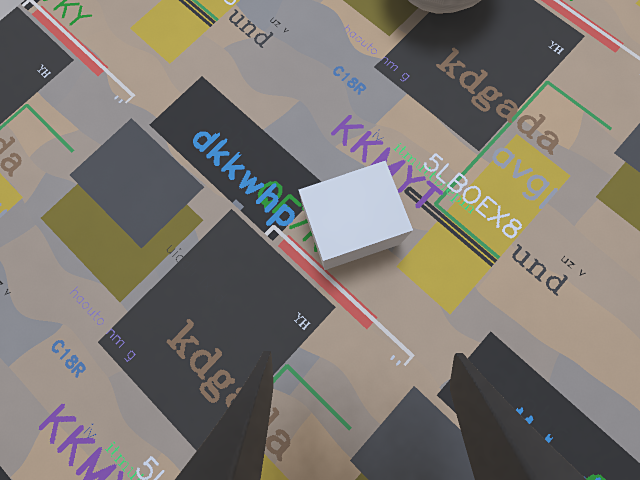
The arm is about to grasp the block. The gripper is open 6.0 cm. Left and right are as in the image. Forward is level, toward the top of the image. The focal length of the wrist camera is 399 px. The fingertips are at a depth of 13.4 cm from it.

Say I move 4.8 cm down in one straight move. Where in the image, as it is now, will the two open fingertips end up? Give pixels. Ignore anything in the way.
(287, 355) and (420, 356)

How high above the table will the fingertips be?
3.5 cm

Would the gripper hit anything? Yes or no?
No

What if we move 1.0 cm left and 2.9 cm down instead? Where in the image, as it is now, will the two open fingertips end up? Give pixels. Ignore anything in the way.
(258, 359) and (405, 361)

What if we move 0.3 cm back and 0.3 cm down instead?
(273, 375) and (450, 377)

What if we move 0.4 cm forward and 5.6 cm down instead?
(289, 344) and (416, 346)
